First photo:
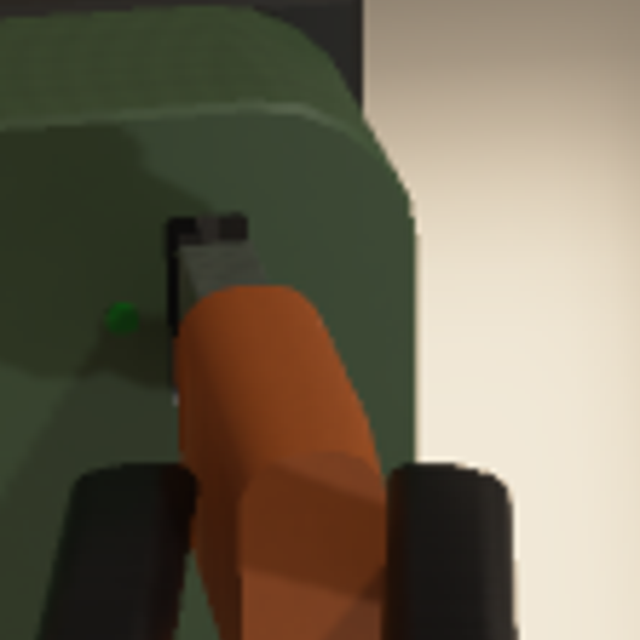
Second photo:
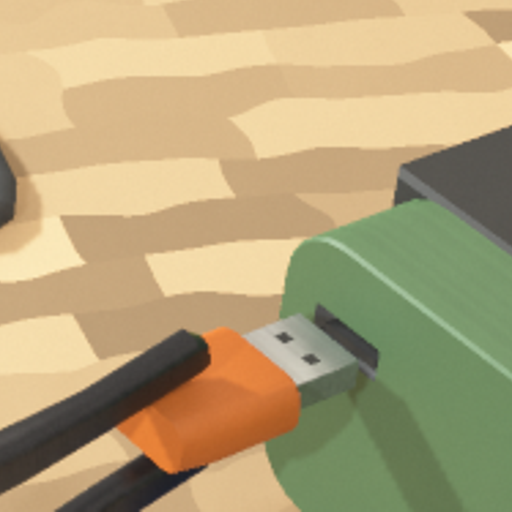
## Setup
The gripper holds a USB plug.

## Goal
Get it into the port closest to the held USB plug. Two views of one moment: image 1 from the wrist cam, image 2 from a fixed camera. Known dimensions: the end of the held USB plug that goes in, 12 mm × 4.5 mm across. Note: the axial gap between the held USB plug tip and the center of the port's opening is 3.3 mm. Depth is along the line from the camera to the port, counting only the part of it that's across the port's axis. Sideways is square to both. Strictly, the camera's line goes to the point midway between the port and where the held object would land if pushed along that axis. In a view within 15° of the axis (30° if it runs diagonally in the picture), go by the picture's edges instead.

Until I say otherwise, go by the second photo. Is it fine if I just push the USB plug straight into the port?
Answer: Yes. It's lined up and straight, so guide it straight in.
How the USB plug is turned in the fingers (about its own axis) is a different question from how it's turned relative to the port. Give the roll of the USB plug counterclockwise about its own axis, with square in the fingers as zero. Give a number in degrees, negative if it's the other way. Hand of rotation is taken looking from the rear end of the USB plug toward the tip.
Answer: 0
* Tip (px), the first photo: (217, 333)
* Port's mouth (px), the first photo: (209, 309)
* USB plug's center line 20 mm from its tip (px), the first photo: (275, 486)
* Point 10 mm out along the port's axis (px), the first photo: (235, 379)
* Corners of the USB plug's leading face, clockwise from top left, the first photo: (176, 245), (252, 239), (257, 419), (183, 426)
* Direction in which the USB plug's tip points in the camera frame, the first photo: [-0.23, -0.45, 0.86]
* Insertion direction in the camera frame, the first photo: [-0.23, -0.44, 0.87]
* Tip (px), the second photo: (327, 349)
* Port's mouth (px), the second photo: (345, 341)
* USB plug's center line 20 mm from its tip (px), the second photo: (211, 396)
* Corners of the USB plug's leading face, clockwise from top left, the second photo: (300, 311), (360, 360), (355, 388), (295, 339)
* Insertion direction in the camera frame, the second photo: [0.80, -0.18, 0.58]
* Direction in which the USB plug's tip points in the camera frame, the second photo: [0.80, -0.18, 0.58]
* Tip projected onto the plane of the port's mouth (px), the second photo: (346, 342)
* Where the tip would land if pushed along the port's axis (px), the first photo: (209, 311)
